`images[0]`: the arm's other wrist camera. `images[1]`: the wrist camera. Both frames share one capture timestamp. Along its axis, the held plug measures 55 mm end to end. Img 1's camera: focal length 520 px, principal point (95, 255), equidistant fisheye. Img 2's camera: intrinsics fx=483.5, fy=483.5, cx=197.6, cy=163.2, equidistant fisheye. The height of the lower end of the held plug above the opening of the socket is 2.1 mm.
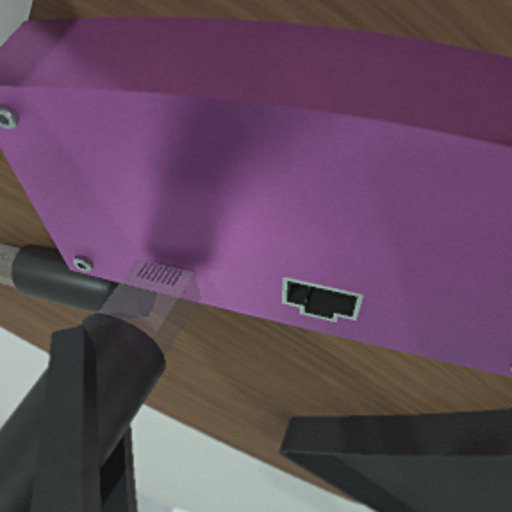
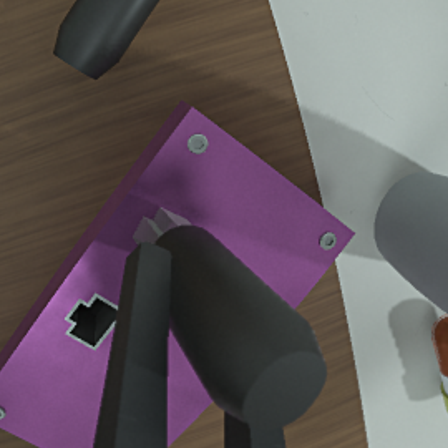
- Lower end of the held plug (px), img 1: (169, 277)
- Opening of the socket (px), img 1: (320, 299)
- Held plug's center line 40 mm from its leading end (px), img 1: (36, 467)
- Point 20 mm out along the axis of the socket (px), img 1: (288, 412)
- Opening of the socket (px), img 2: (95, 322)
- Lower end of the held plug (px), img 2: (159, 236)
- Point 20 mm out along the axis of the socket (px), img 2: (92, 373)
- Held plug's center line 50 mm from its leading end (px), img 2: (267, 370)
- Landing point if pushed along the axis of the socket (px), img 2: (159, 232)
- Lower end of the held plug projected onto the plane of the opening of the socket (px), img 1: (173, 268)
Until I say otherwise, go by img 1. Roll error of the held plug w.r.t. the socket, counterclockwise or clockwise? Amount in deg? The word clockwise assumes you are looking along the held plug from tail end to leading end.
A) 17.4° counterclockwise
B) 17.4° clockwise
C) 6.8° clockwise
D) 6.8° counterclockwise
D
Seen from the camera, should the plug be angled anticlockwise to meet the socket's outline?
No
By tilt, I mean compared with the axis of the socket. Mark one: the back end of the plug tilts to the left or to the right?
left
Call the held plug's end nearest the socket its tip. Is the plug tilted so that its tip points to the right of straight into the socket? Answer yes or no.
yes
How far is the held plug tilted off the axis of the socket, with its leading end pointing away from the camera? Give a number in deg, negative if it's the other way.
7.0
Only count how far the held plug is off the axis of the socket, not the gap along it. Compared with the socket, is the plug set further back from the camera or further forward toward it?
Further back
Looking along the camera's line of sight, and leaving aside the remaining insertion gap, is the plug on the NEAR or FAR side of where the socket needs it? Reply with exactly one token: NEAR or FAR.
FAR
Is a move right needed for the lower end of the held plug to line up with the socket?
Yes
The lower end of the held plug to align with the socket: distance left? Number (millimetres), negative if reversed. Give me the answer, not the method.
-25.9
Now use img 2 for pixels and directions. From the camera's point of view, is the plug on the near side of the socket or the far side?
The near side.
